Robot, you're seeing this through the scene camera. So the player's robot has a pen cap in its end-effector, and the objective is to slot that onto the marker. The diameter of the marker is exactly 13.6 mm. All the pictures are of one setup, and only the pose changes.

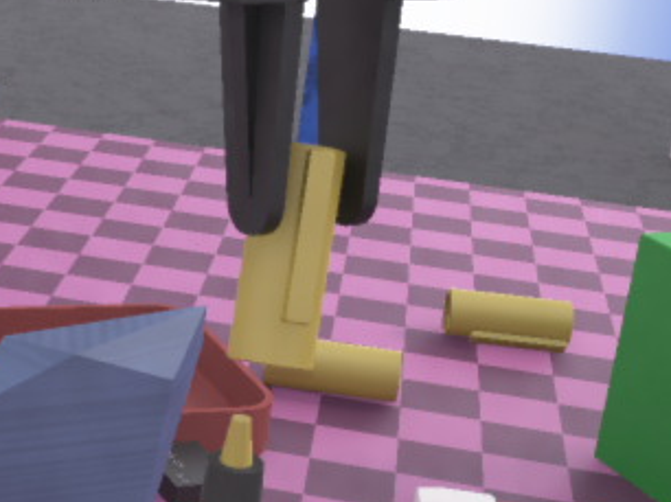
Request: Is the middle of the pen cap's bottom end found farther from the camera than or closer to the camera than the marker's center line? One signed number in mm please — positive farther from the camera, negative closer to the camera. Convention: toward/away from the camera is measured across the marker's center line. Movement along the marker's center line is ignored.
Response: +2

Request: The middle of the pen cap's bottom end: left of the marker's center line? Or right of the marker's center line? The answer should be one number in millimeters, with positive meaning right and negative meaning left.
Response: +4

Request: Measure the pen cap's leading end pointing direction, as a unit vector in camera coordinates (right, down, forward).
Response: [-0.15, 0.99, -0.01]

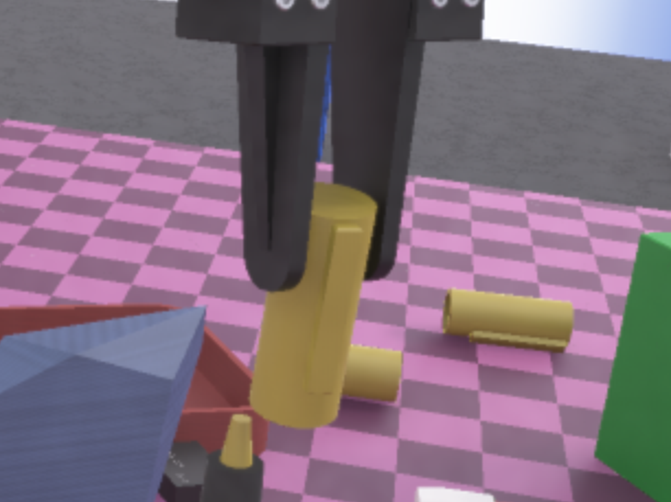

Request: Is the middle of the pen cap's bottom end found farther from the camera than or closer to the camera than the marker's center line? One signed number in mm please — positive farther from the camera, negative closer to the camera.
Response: -9

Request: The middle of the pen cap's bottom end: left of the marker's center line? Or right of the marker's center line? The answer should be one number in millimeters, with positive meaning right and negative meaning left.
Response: +10

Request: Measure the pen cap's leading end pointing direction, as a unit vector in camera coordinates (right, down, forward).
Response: [-0.08, 0.90, 0.42]
